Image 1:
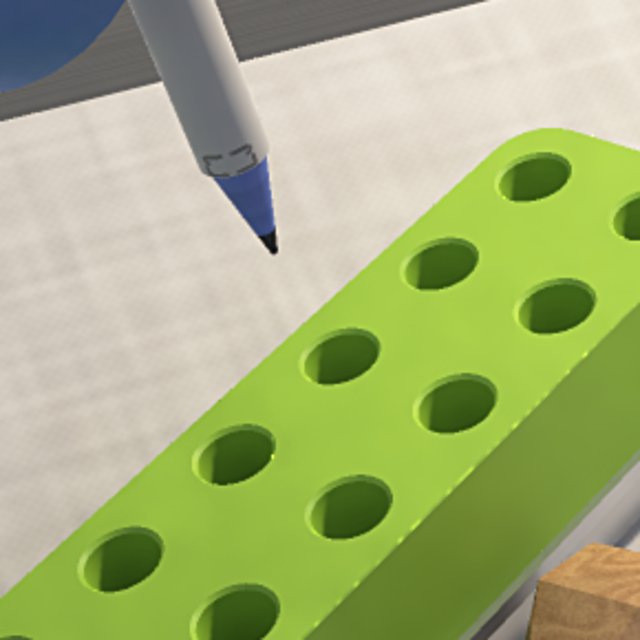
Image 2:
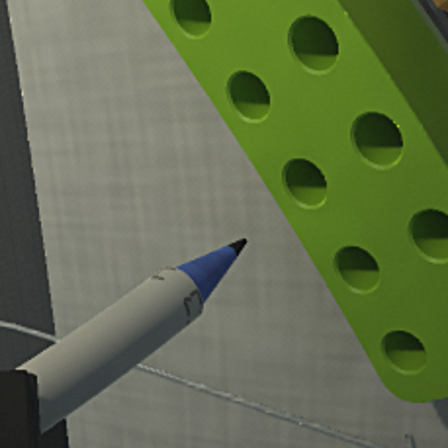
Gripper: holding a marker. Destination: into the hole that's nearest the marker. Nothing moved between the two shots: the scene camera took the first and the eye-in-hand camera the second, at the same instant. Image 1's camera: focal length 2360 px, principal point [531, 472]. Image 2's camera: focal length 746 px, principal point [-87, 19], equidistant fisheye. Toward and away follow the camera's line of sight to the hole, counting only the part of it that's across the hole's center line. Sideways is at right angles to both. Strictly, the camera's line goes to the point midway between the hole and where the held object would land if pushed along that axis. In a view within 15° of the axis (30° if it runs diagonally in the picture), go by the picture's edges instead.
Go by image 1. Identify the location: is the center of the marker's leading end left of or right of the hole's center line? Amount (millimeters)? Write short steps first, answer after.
Leading end at [274, 252], hole at [348, 507]
Gap along the axis ≈ 58.5 mm
Pushed straight in, it lands at [365, 497]
Its miss has a component of 19.2 px right
Scale that way ≈ 5.46 px/mm
Offset = 19.2 / 5.46 = 3.5 mm
=> right, 3.5 mm
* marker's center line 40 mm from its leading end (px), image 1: [193, 55]
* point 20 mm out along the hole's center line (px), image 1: [318, 428]
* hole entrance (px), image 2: [376, 140]
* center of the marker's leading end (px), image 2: [245, 240]
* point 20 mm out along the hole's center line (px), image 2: [340, 175]
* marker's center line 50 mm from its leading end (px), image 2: [66, 376]
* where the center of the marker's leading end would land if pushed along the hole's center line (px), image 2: [373, 128]
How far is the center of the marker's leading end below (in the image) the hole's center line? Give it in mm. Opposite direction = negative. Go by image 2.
-3.1
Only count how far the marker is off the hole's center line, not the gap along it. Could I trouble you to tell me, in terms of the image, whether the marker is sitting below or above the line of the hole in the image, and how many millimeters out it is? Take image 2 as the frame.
Above, 3.1 mm
